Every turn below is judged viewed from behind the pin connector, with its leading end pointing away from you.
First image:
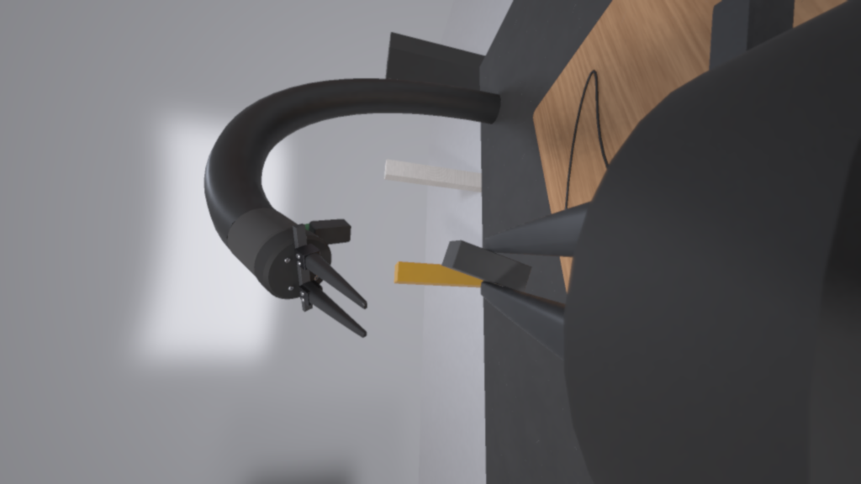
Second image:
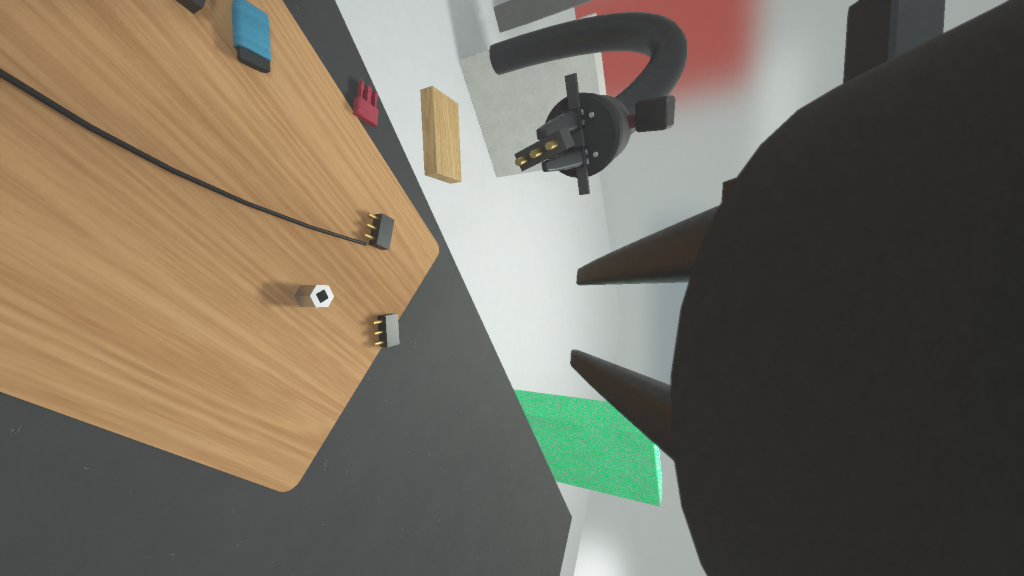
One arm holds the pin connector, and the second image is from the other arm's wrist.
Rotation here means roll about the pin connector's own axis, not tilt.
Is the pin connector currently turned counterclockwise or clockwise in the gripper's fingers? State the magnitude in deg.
15.2° clockwise
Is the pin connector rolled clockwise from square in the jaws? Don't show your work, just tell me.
Yes
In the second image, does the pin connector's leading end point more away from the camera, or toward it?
Toward
